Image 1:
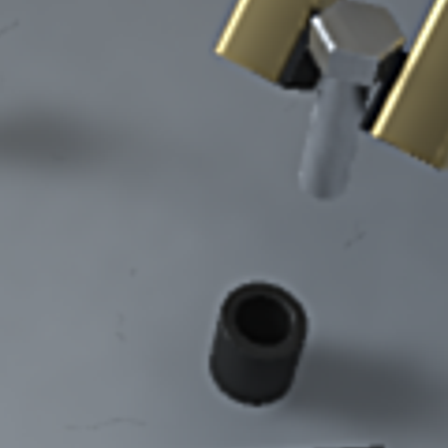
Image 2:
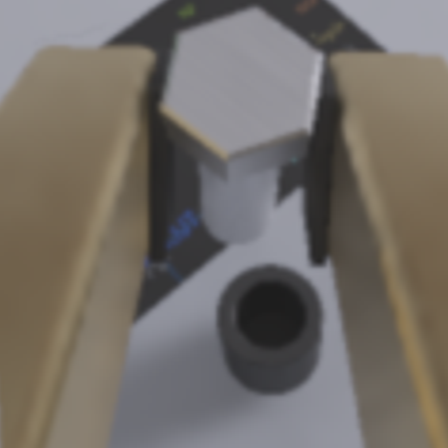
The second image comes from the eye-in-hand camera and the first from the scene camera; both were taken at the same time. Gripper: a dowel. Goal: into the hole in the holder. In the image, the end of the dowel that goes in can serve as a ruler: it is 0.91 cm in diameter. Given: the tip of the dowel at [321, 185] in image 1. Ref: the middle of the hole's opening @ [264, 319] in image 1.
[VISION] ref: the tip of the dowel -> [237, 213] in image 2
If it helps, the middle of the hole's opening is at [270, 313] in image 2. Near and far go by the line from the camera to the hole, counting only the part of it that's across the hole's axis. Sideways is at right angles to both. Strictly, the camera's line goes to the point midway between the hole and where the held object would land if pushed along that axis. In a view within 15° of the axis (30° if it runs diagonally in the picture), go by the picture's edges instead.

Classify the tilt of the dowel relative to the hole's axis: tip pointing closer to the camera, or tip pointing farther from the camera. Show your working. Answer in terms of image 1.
Tip at [321, 185]
30 mm back along its center line: [348, 75]
If it were straight, that would be at [348, 89]
The difference has a component of 14.1 px farther from the camera
At about 4.27 px/mm, that's 14.1 / 4.27 = 3.3 mm
Its top leans asin(3.3 / 30) = 6° that way, so its tip points closer to the camera
Answer: Closer
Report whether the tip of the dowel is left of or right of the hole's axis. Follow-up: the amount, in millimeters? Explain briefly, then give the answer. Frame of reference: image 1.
Tip at [321, 185], hole at [264, 319]
Gap along the axis ≈ 49.2 mm
Pushed straight in, it lands at [283, 320]
Its miss has a component of 19.5 px right
Scale that way ≈ 4.9 px/mm
Offset = 19.5 / 4.9 = 4.0 mm
Answer: 4.0 mm right
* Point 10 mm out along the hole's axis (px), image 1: [270, 293]
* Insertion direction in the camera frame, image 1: [-0.01, 0.69, 0.72]
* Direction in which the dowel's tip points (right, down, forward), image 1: [-0.02, 0.77, 0.64]
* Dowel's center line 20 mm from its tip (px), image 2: [239, 160]
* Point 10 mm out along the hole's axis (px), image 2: [269, 294]
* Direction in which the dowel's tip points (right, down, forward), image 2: [0.00, 0.38, 0.93]
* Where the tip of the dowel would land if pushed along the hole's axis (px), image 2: [249, 326]
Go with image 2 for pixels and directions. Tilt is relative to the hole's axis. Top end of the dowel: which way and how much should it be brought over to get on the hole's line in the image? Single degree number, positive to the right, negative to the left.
-3°
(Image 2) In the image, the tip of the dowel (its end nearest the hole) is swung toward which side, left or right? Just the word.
left
